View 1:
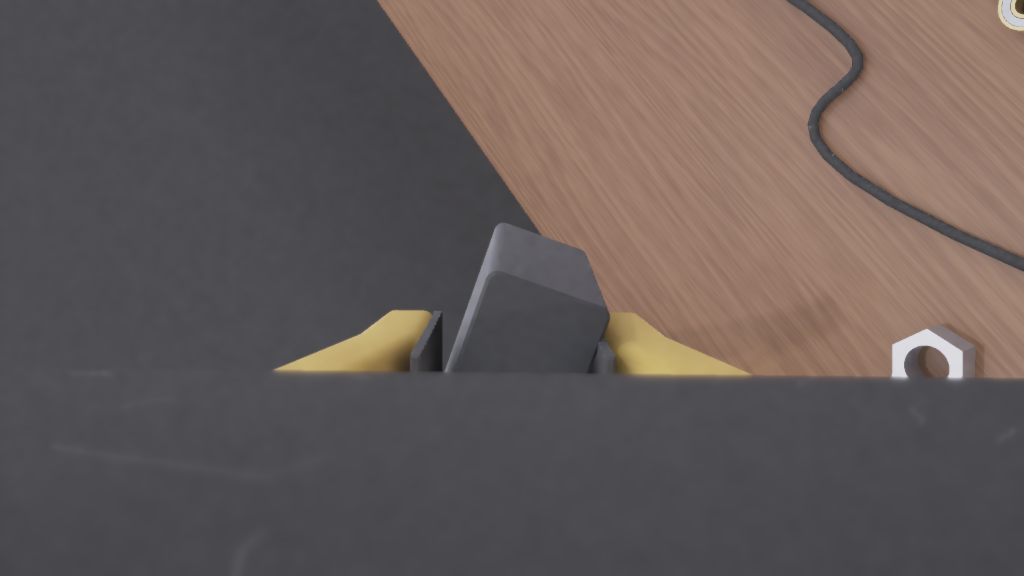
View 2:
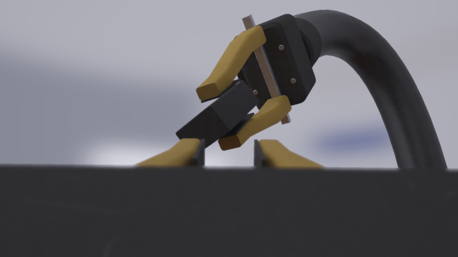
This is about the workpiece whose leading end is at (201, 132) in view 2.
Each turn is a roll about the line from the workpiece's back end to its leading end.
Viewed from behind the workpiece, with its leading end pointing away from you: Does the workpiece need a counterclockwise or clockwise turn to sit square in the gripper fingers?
Counterclockwise
